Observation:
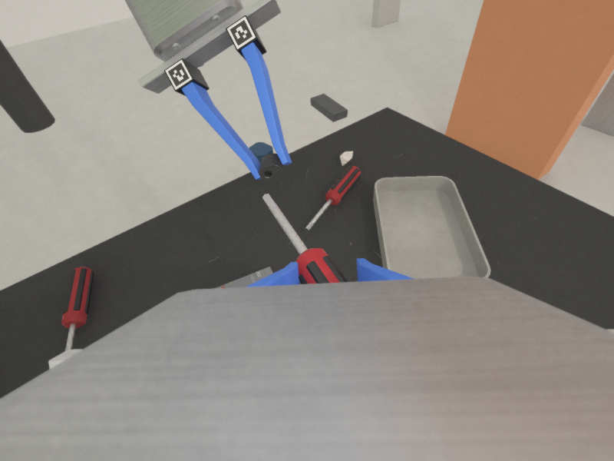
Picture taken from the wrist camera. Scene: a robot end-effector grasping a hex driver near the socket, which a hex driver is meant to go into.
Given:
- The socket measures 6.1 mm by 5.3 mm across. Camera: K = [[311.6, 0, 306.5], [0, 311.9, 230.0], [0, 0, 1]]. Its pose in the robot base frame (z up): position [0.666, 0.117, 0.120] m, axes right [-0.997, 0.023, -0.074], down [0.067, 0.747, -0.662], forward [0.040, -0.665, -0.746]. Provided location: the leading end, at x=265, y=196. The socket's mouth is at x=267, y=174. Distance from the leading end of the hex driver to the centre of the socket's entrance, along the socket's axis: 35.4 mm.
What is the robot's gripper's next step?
Swing the hex driver's tail end 28° left, pivoting on its leading end. Roll it 3° clockwise, as seen from its tail end. Shift the hex driver 7.5 mm away from the camera. Then guide it straight in.
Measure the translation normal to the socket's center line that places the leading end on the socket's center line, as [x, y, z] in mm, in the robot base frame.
[2.3, 0.4, -7.2]
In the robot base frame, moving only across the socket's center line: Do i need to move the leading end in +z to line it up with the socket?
No
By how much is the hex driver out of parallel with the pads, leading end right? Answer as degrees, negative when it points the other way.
-29
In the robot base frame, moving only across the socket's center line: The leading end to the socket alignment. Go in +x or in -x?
+x
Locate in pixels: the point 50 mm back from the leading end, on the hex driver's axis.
x=302, y=249
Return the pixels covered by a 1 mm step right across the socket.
1.3
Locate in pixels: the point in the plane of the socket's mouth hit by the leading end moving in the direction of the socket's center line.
x=269, y=166
